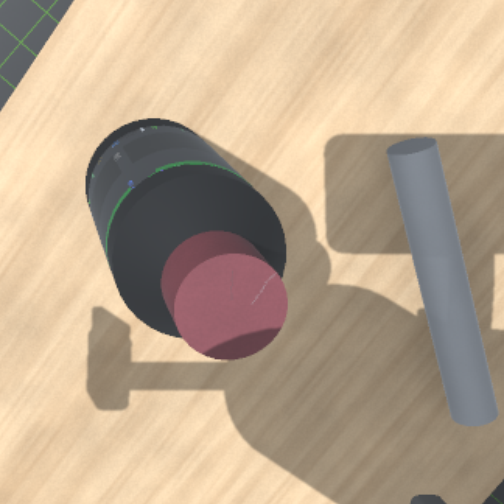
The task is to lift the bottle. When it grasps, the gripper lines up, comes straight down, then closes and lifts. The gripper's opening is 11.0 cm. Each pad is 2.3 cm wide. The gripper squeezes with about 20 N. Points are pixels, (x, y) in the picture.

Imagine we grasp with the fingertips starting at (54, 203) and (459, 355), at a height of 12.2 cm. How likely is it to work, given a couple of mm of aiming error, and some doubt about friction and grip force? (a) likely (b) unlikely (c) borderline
c
